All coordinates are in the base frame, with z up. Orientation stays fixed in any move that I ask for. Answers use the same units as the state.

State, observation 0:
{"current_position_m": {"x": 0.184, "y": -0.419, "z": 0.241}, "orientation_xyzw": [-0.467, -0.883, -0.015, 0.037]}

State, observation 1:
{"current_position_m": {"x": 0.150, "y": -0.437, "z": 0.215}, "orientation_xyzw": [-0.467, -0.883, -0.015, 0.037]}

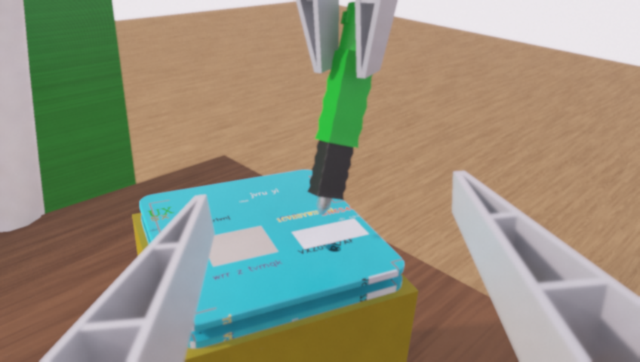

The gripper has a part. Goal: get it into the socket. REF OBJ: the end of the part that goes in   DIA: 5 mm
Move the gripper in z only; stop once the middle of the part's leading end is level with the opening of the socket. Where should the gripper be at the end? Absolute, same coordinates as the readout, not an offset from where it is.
{"x": 0.150, "y": -0.437, "z": 0.204}
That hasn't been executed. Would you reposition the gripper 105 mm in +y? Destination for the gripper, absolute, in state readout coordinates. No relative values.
{"x": 0.150, "y": -0.332, "z": 0.215}
